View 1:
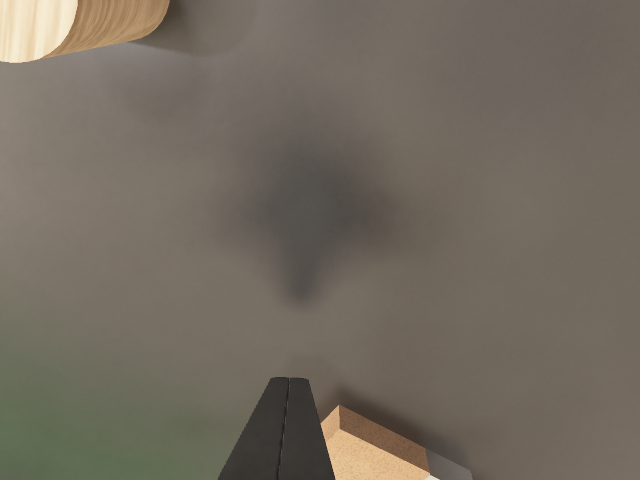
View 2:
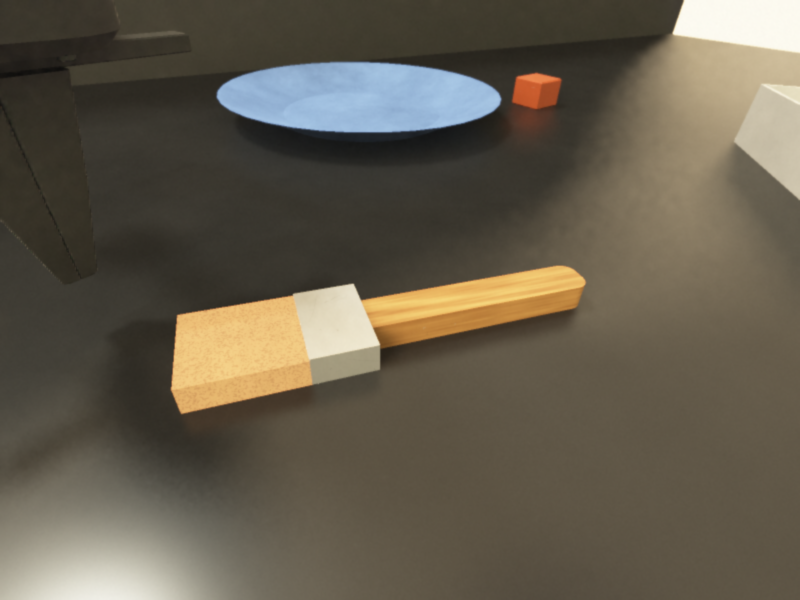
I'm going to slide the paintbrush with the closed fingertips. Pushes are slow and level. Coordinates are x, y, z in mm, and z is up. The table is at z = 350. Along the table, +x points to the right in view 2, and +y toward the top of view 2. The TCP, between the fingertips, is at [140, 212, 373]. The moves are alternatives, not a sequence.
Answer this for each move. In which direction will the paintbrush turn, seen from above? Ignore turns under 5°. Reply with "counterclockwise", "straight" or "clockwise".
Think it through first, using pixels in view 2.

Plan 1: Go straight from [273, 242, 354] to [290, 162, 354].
Center of mass: [367, 324]
Path: [415, 282] to [470, 420]
Looking along the push, its line passes 27 mm left of the center of mass.
Pushing on the left turns it clockwise.
Answer: clockwise

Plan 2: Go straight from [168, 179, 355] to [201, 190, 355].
Center of mass: [367, 324]
Path: [128, 374] to [229, 354]
Looking along the push, its line passes 1 mm right of the center of mass.
That leaves almost no lever to turn it.
Answer: straight
